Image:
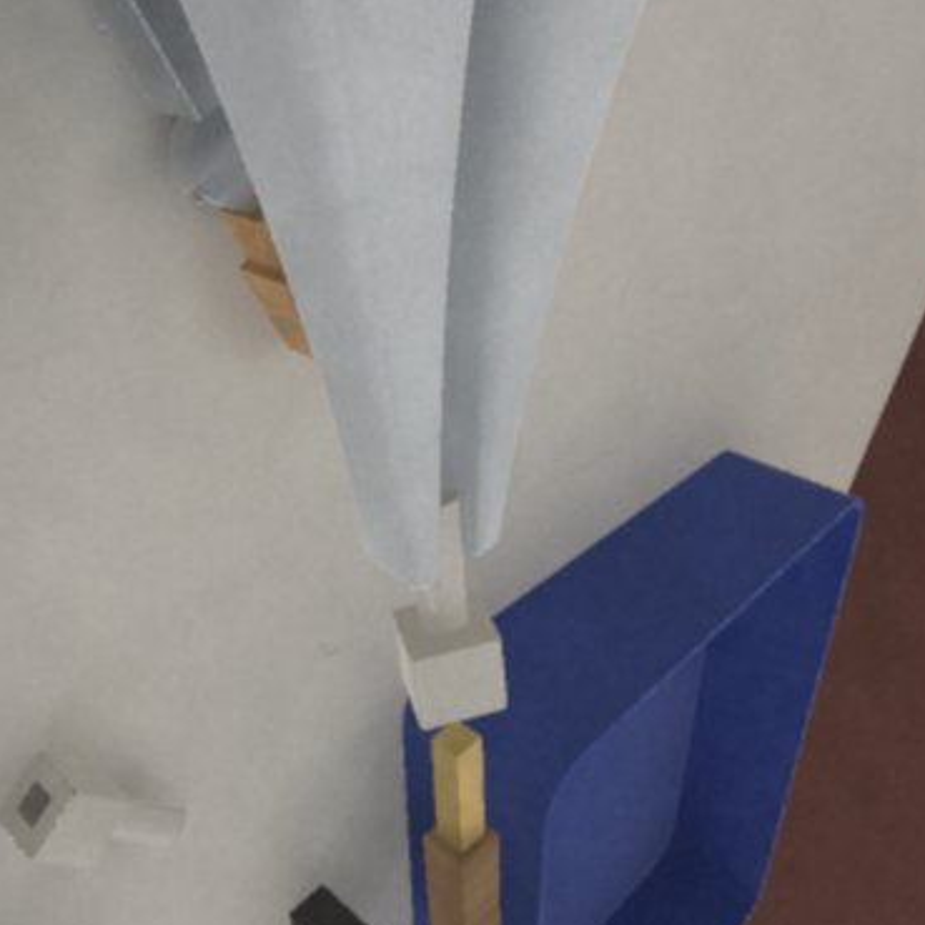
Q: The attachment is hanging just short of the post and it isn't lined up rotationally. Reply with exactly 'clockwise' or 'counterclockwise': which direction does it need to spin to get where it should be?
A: counterclockwise
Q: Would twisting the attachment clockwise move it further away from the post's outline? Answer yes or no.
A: Yes
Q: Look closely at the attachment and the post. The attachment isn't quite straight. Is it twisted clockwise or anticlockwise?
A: clockwise
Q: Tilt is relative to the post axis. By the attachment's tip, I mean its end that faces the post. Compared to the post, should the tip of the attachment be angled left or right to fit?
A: Left.
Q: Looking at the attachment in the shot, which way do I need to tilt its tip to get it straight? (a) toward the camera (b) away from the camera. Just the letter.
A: b
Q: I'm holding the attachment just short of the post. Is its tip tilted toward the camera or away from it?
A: Toward the camera.
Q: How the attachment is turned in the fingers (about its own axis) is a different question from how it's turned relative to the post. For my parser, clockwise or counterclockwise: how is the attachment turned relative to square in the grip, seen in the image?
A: clockwise
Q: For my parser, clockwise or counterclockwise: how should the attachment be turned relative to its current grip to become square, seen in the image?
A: counterclockwise
